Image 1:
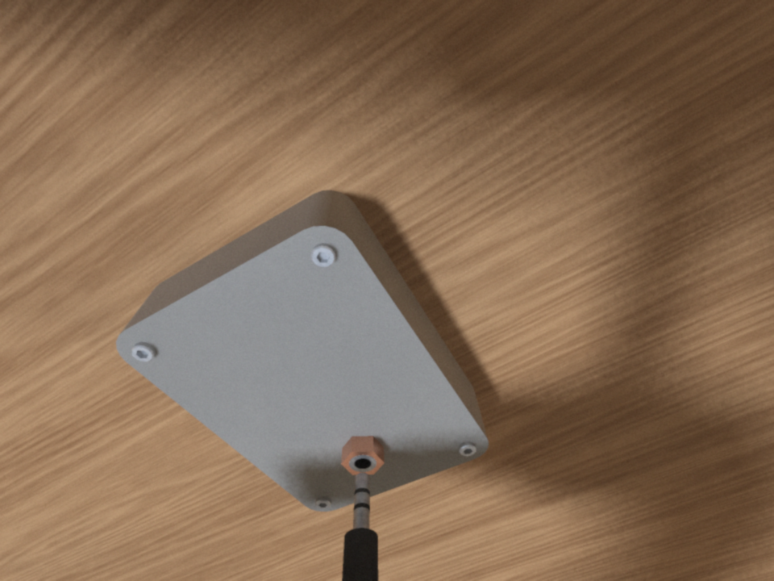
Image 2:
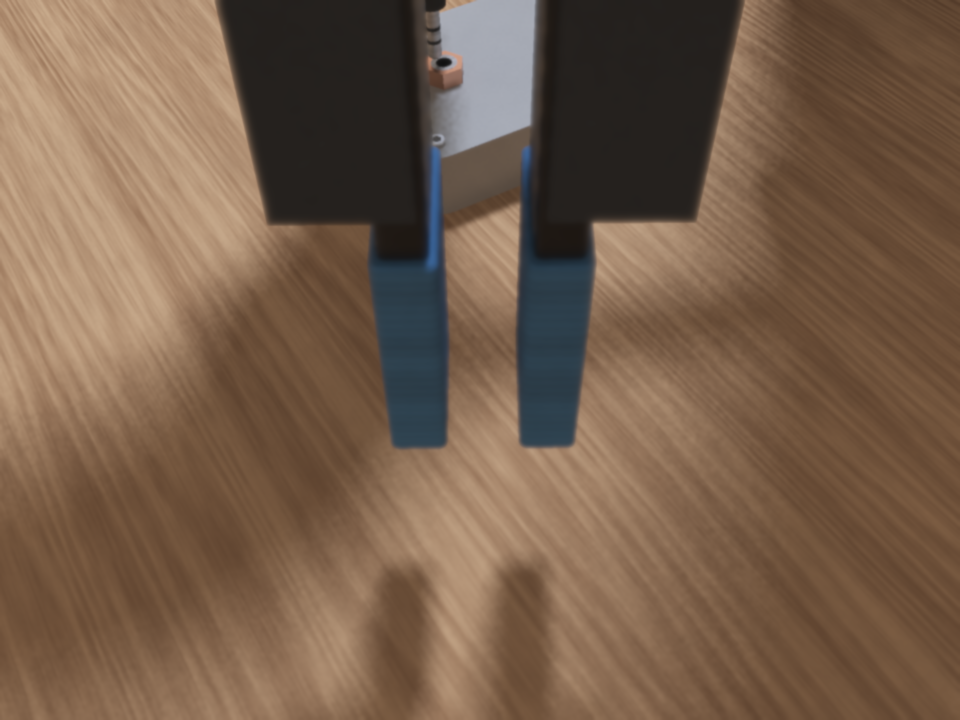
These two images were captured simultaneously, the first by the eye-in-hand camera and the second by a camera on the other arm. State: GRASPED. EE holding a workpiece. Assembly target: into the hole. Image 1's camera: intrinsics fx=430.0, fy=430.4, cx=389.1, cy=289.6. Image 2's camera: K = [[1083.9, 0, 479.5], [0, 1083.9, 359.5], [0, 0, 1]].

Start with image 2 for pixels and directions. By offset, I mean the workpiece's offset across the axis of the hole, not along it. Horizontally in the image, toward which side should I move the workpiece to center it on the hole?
The right.

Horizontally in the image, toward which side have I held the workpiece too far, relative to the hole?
The left.
